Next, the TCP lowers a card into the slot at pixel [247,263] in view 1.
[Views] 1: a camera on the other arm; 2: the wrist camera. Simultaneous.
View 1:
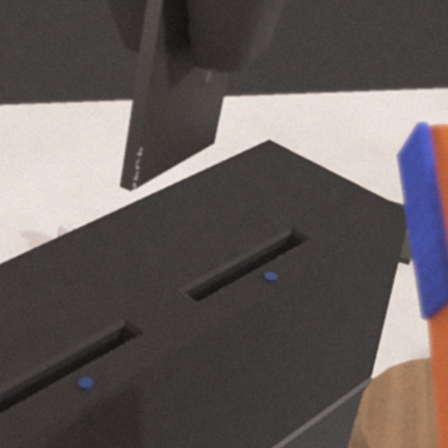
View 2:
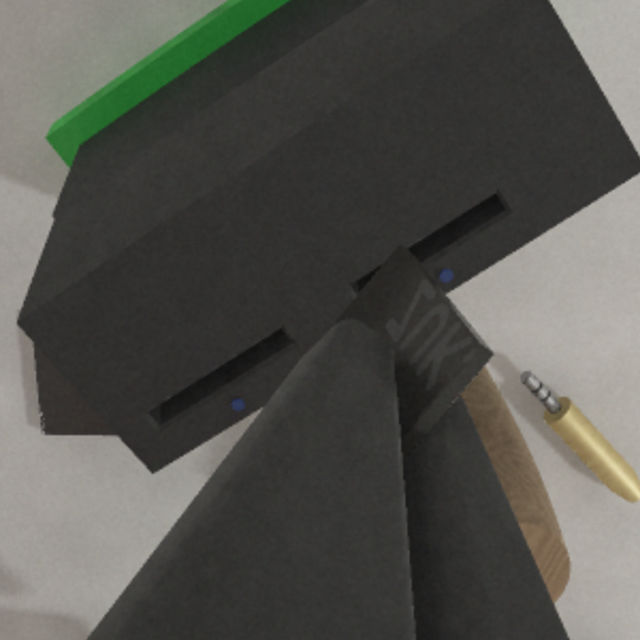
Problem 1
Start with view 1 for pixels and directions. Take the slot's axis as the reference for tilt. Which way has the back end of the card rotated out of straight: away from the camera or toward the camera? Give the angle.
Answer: Away from the camera, 6.6°

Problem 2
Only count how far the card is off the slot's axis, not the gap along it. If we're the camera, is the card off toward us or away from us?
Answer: toward us

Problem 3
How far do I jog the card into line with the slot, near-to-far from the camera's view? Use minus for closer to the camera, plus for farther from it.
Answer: +3.8 mm

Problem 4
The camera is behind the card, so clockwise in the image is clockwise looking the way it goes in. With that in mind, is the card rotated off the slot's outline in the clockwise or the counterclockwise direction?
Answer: It's rotated off in the counterclockwise direction.

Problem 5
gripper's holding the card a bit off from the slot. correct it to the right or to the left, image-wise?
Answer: to the right

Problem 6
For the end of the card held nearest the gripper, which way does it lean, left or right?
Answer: right
